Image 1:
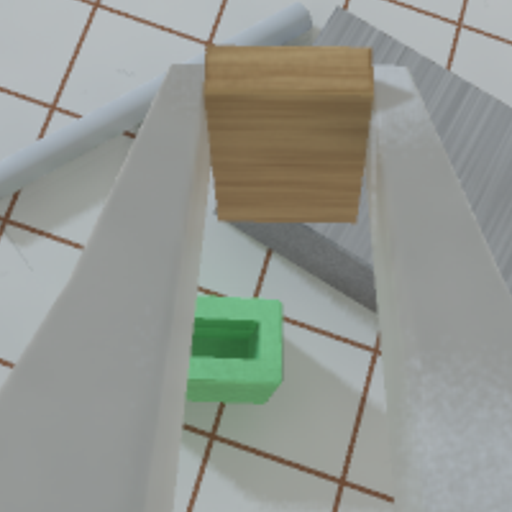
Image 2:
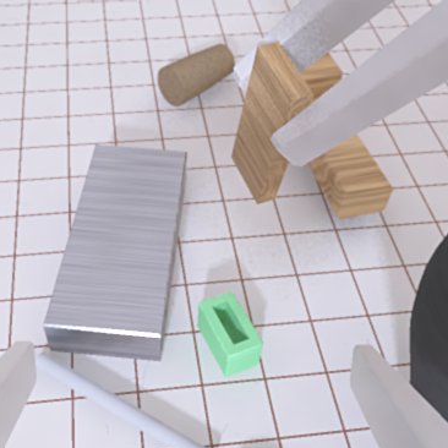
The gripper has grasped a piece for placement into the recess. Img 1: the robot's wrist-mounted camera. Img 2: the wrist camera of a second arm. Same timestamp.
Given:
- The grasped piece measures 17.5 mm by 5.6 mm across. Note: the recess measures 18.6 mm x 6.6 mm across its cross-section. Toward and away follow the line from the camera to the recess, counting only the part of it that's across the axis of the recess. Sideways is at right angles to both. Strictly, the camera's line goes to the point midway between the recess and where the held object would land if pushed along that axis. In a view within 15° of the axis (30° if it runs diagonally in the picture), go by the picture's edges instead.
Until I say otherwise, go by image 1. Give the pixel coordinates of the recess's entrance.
[206, 337]
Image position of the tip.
[287, 202]
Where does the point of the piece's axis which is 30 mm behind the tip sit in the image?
[288, 105]
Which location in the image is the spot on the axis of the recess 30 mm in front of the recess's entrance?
[233, 286]
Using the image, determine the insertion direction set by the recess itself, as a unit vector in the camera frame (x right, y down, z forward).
[-0.17, 0.49, 0.85]
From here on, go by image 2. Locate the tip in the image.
[252, 178]
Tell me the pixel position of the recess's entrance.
[230, 322]
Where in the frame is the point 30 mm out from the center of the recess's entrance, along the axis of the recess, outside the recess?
[237, 271]
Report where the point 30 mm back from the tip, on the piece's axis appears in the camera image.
[276, 99]
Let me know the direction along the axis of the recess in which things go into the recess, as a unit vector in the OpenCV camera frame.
[-0.02, 0.60, 0.80]
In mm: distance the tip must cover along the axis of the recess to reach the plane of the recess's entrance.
70.0 mm
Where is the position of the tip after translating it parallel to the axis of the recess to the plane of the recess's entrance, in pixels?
[231, 319]
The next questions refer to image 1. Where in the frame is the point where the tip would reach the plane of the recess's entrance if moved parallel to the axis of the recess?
[211, 343]
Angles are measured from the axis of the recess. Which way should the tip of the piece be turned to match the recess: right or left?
Left
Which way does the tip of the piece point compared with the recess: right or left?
Right
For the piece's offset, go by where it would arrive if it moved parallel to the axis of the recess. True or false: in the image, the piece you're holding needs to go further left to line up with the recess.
True
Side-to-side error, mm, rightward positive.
1.2 mm
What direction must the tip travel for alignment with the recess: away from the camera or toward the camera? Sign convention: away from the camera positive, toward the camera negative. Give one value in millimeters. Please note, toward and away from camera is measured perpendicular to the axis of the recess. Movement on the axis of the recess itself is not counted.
0.5
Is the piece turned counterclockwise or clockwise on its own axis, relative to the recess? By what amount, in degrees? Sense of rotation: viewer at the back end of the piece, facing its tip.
clockwise, 0.9°
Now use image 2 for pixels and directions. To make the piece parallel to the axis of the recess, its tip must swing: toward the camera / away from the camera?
toward
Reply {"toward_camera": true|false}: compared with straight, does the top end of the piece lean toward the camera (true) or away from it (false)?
{"toward_camera": true}
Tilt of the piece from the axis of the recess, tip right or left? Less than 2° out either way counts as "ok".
left
